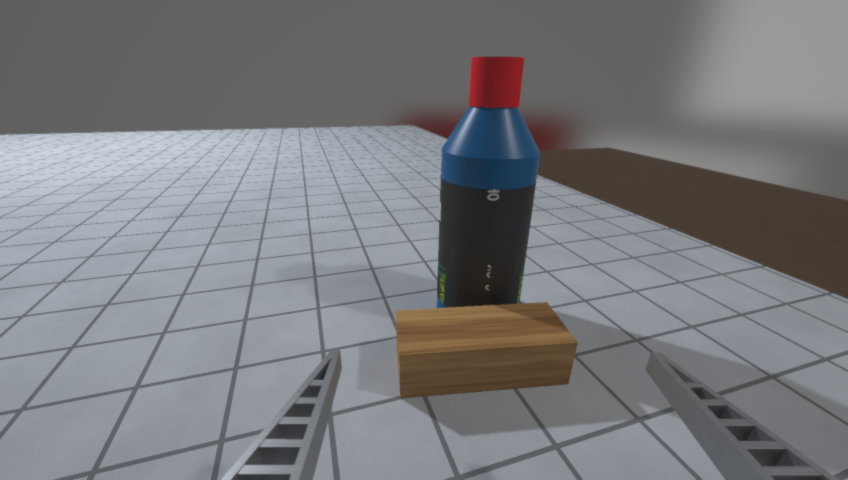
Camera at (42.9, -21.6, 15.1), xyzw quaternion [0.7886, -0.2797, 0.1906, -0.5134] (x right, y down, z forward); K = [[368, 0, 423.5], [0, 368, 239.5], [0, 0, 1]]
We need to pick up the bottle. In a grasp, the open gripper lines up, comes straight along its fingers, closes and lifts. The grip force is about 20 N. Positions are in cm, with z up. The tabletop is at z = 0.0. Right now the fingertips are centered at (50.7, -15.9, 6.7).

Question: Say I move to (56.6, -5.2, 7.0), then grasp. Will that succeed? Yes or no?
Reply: No

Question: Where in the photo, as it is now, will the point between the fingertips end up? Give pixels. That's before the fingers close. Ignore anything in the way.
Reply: (424, 222)

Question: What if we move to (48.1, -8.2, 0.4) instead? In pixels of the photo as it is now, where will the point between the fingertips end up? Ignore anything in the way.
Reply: (329, 399)

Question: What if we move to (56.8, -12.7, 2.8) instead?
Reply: (517, 335)
